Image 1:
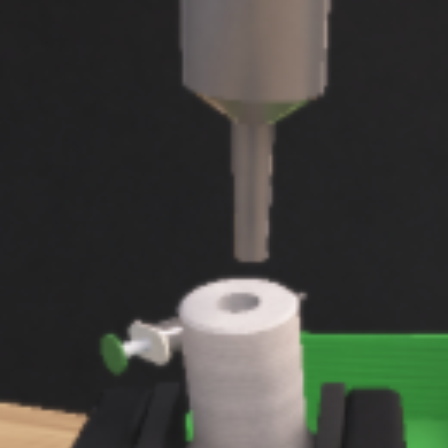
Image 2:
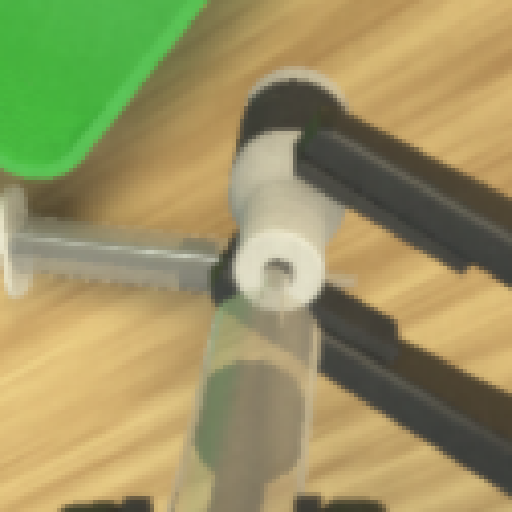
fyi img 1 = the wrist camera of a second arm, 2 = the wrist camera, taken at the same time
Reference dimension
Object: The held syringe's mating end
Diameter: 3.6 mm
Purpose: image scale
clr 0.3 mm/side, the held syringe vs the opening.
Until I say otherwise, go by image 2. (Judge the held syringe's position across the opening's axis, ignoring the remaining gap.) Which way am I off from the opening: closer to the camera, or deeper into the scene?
Closer to the camera.
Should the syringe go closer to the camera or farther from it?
Farther
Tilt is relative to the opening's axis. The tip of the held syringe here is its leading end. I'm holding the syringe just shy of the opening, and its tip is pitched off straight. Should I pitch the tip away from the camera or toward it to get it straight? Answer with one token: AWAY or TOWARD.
TOWARD
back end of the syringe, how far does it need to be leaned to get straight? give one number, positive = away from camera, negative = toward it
+6°
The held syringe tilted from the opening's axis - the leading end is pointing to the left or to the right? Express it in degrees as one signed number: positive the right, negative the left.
1
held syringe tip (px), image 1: [250, 256]
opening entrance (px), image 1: [237, 302]
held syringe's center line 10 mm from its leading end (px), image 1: [252, 148]
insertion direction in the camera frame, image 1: [0.00, 0.84, 0.55]
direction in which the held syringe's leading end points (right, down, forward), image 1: [-0.08, 0.87, 0.49]
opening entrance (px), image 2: [278, 273]
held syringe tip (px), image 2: [275, 279]
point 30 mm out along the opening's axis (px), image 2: [259, 421]
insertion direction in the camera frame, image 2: [0.01, -0.67, 0.74]
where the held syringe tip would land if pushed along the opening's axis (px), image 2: [278, 261]
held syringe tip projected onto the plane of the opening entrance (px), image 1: [254, 298]
